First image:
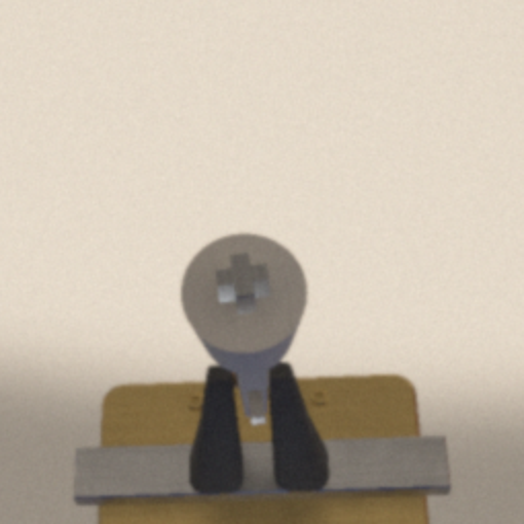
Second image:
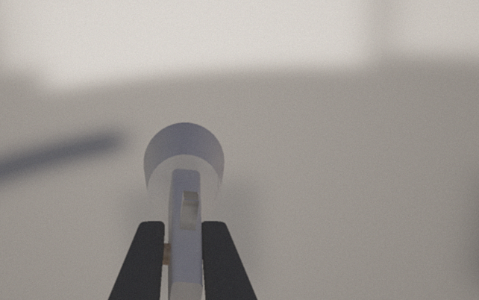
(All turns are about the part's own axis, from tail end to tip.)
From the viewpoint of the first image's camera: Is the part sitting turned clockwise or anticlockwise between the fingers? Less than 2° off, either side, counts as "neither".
Anticlockwise
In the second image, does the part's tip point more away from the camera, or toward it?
Away
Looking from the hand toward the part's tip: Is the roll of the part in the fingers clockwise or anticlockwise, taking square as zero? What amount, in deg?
6° clockwise
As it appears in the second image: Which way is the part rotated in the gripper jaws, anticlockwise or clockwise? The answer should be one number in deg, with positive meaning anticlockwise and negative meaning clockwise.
-6
